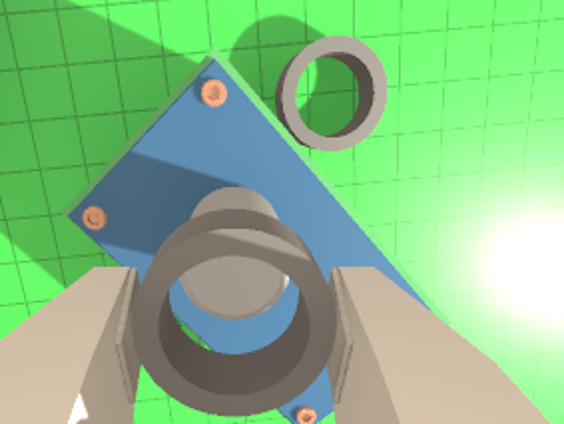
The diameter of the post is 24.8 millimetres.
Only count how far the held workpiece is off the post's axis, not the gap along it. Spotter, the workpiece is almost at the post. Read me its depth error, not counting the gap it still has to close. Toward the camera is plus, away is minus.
-3.9 mm

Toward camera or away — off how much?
3.9 mm away from the camera.

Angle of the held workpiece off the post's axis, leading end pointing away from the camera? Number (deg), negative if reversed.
2

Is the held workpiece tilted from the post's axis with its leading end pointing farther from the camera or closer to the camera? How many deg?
farther, 2°
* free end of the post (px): [234, 271]
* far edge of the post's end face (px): [234, 315]
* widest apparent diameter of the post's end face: 96 px
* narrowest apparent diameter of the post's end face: 90 px
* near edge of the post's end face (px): [234, 224]
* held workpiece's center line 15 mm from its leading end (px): [234, 323]
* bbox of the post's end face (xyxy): [186, 224, 282, 315]
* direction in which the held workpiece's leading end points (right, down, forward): [0.00, -0.39, 0.92]
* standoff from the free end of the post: 4.4 mm
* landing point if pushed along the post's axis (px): [234, 288]
